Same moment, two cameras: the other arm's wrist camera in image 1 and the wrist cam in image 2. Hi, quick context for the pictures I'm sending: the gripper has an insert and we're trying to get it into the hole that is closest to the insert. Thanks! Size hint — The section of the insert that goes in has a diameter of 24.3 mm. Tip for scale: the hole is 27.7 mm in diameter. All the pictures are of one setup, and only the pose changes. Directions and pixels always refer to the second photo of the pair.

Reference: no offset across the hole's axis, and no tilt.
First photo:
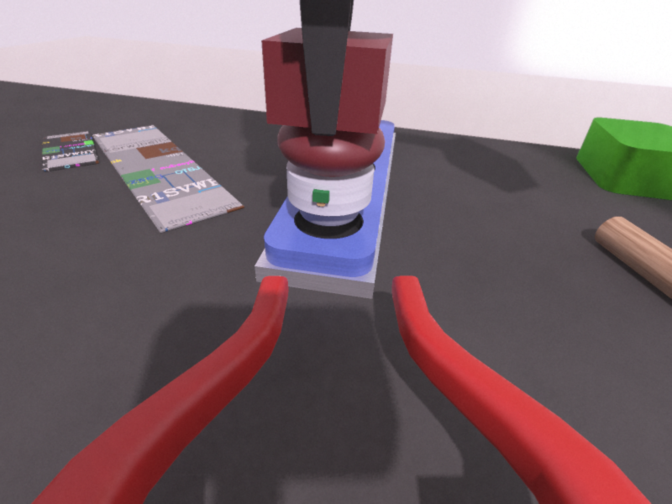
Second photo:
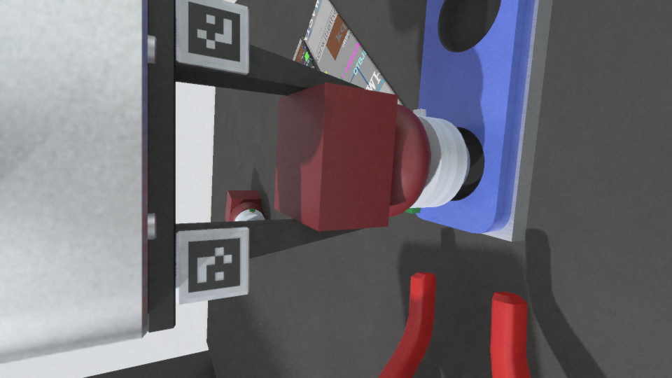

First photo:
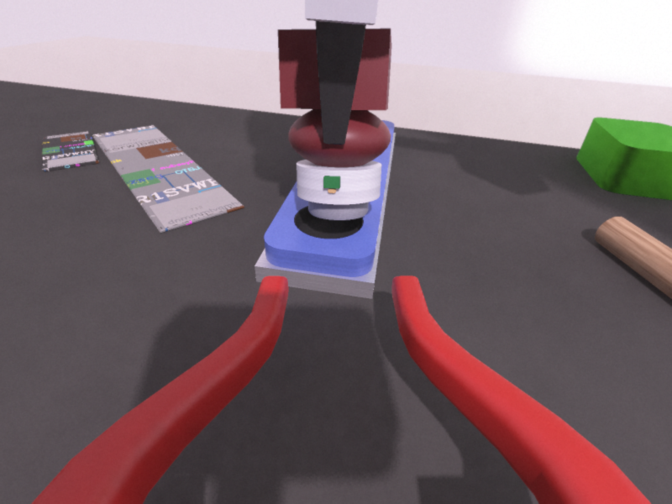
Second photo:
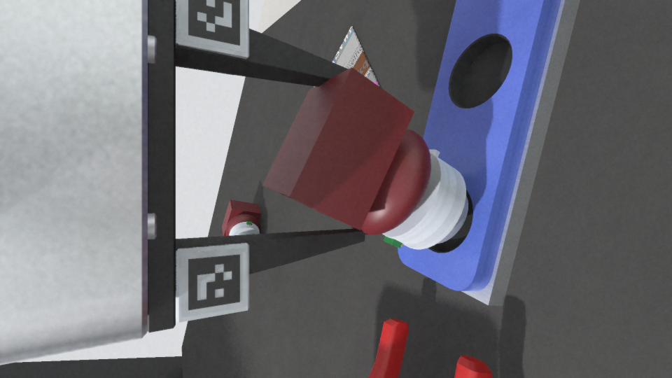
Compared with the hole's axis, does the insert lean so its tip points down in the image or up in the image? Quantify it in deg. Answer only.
down, 14 degrees
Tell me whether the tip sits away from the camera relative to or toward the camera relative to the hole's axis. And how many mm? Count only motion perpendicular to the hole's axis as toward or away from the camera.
toward, 4 mm
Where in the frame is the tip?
(442, 214)
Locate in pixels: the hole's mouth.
(442, 215)
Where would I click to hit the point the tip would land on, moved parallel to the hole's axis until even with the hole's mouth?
(449, 216)
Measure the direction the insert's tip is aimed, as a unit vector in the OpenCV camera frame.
[0.81, 0.42, 0.40]
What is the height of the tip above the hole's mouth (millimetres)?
4 mm

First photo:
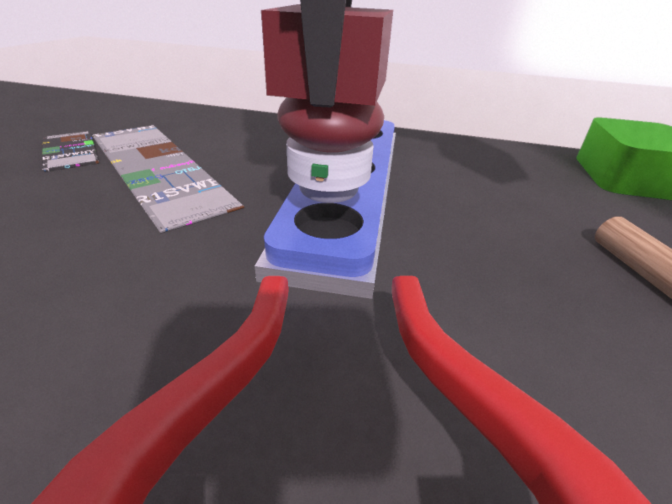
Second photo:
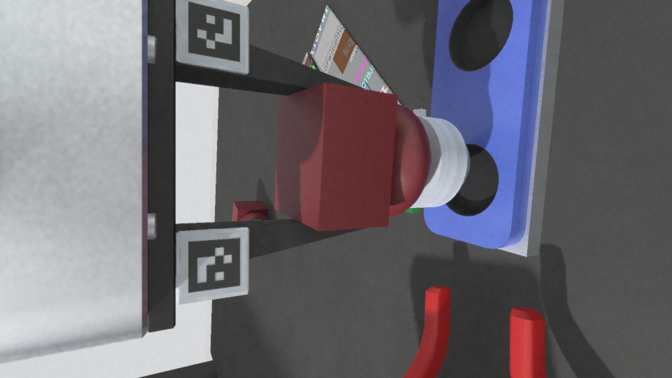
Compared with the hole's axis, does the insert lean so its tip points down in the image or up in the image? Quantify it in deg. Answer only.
0 degrees
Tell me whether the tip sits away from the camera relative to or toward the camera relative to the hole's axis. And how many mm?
away, 1 mm
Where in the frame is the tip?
(445, 163)
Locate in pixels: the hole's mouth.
(465, 180)
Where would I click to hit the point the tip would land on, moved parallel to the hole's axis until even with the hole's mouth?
(464, 164)
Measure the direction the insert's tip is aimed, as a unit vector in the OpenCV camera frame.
[0.87, 0.00, 0.49]
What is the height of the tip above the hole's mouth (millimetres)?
11 mm

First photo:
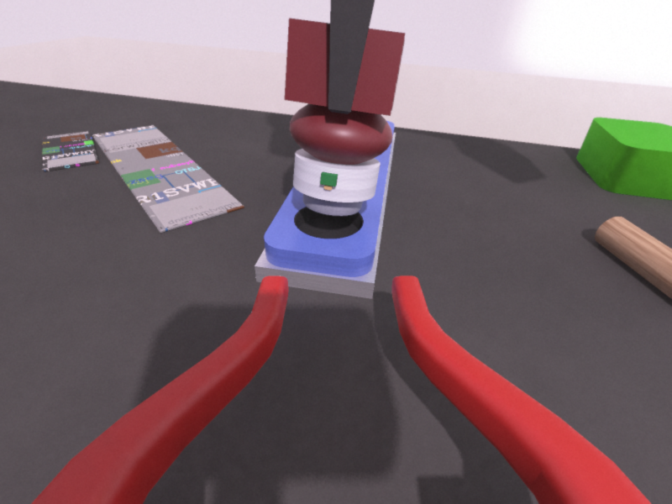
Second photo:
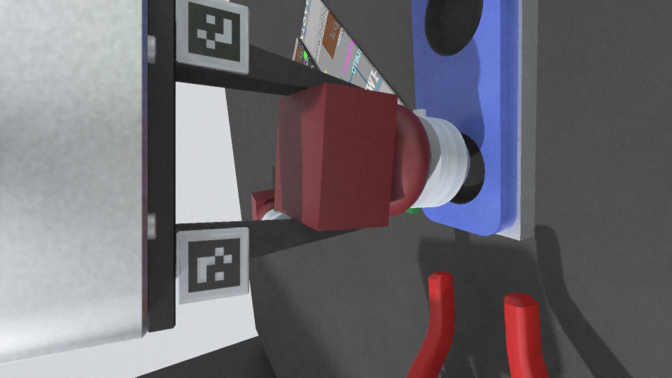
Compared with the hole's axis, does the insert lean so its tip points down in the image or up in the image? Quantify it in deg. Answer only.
down, 9 degrees
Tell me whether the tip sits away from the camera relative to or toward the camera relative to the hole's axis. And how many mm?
toward, 1 mm
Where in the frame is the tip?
(445, 163)
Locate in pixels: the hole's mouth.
(454, 168)
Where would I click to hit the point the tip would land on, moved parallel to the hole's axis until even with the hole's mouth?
(456, 162)
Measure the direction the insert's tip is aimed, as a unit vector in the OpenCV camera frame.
[0.87, 0.00, 0.49]
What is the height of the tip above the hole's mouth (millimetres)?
6 mm

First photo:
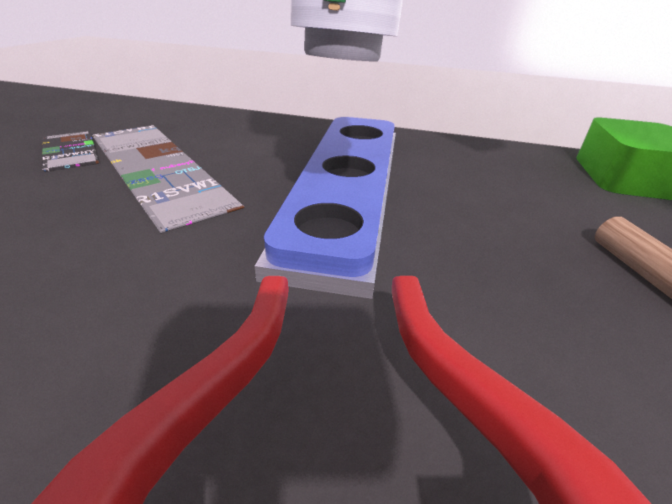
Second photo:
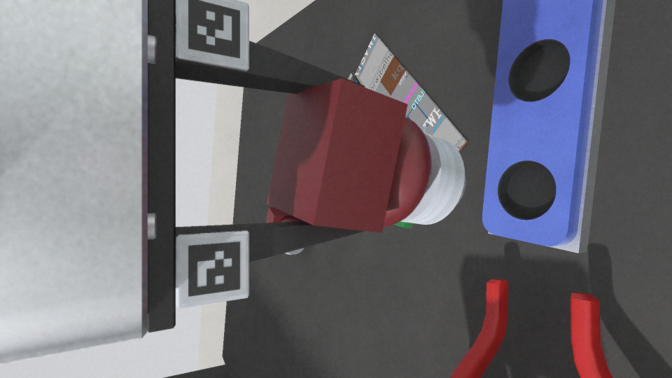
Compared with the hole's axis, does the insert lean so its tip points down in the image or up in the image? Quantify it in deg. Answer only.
down, 7 degrees
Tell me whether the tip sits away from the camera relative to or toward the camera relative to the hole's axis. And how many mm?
toward, 3 mm
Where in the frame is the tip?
(440, 184)
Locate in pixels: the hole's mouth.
(524, 190)
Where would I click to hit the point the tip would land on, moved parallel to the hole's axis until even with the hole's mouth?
(529, 190)
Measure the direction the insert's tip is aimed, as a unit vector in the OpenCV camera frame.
[0.84, 0.15, 0.53]
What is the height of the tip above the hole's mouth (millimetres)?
60 mm

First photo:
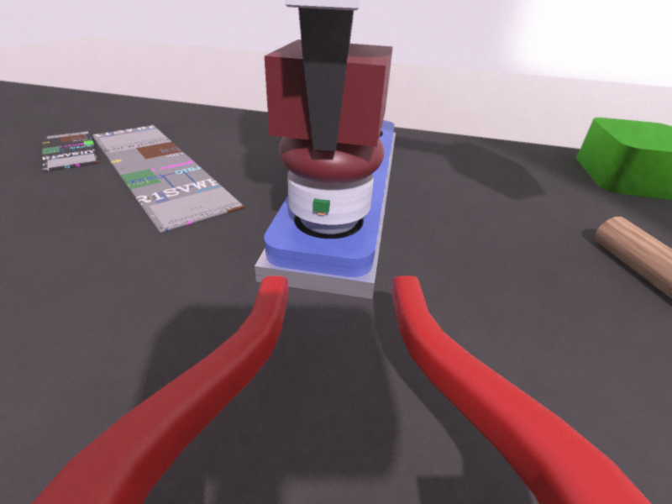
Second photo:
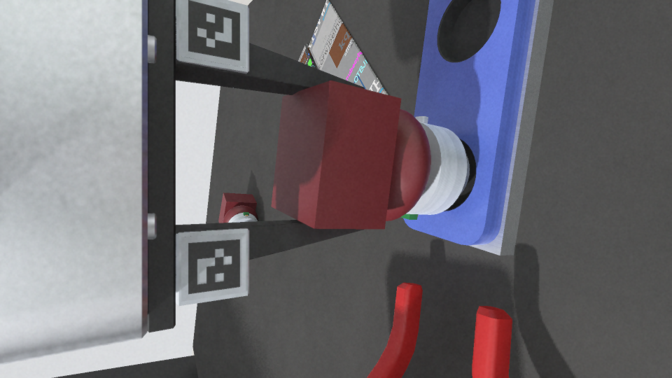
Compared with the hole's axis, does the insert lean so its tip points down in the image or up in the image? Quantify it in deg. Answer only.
0 degrees
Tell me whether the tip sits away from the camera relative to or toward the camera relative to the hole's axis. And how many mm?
0 mm
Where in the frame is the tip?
(444, 172)
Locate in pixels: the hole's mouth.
(444, 173)
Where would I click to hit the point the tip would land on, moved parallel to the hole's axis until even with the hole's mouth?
(444, 172)
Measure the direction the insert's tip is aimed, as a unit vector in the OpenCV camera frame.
[0.87, 0.07, 0.50]
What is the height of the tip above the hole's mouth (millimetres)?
0 mm
